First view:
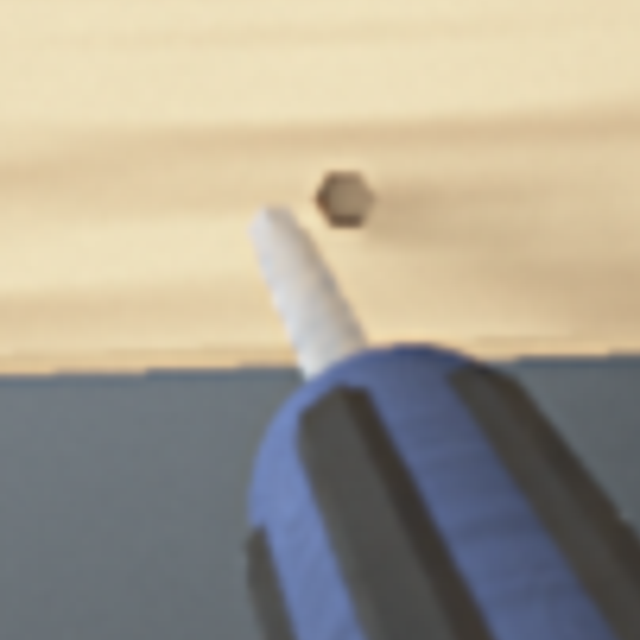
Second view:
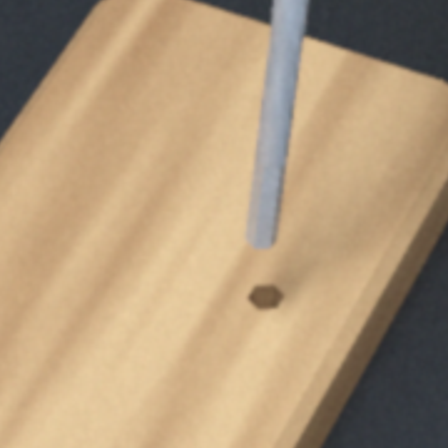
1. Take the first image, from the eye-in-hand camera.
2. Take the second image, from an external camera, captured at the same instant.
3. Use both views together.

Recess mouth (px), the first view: (345, 199)
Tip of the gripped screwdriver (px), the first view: (275, 230)
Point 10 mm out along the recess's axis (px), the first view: (326, 219)
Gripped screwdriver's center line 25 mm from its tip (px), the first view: (305, 290)
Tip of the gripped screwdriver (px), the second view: (260, 241)
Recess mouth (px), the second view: (265, 297)
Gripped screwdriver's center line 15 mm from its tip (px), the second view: (276, 115)
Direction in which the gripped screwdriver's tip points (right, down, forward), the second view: [-0.09, 0.84, 0.54]
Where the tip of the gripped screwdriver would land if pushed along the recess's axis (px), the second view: (258, 317)
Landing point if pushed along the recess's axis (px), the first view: (298, 208)
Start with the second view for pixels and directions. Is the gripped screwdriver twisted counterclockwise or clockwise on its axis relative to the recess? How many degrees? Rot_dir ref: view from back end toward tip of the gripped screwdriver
1.9° clockwise
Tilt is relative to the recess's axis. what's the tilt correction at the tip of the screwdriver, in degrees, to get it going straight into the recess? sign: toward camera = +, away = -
-9.4°
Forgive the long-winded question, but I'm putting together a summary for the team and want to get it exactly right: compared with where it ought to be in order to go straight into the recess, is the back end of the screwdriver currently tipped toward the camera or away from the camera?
Away
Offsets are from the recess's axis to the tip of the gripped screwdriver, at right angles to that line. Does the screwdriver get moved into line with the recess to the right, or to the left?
right
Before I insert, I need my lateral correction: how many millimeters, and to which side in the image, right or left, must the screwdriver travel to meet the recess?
0.7 mm, right
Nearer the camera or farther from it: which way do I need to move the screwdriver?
Farther from it.
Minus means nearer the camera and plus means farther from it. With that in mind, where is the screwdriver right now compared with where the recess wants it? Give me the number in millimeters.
-2.7 mm
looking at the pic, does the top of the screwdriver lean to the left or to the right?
right
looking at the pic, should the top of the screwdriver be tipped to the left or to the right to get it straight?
left
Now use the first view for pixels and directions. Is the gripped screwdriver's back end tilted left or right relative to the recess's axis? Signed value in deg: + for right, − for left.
+10.4
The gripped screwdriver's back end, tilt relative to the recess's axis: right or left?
Right
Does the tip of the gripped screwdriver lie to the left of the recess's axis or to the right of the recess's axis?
Left
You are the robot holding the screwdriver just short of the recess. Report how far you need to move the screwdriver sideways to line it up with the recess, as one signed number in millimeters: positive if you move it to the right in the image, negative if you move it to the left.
+2.7 mm
